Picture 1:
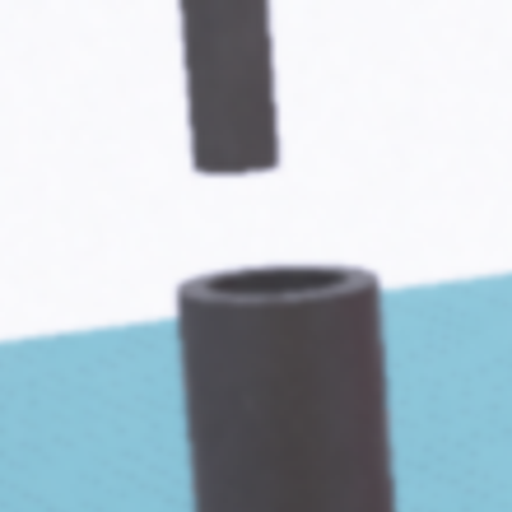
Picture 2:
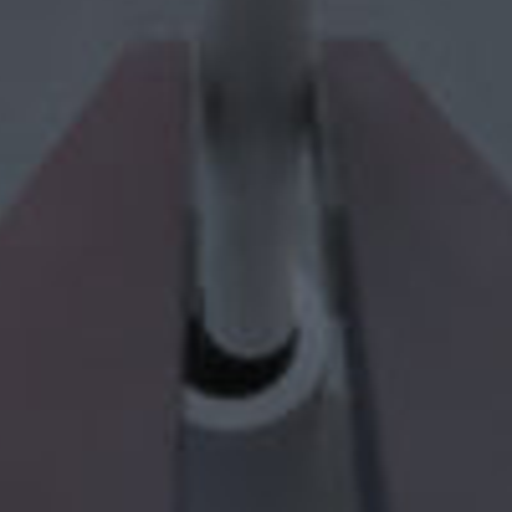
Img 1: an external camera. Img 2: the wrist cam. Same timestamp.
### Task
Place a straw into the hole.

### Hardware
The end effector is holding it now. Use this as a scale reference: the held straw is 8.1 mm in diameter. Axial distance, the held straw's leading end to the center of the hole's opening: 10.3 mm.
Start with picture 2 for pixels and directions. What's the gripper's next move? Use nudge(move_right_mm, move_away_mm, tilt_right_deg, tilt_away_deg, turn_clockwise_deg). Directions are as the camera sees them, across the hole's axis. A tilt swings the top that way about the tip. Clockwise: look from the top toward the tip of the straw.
nudge(-1.7, 2.5, 0, 0, 0)
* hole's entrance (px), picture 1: [277, 281]
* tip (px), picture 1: [236, 168]
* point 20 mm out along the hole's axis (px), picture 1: [258, 51]
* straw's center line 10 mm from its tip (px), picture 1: [227, 52]
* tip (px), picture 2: [249, 314]
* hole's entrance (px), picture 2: [230, 334]
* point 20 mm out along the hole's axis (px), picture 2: [229, 241]
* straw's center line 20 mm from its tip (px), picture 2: [252, 213]
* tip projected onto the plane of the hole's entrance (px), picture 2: [248, 359]
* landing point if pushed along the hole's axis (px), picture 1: [246, 286]
